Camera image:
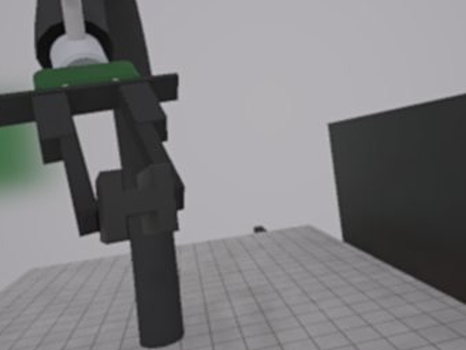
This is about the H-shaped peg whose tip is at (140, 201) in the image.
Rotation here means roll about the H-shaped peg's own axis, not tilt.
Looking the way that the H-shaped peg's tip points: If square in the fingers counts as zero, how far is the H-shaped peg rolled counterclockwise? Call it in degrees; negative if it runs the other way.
5
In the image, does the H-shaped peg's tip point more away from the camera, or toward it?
Toward
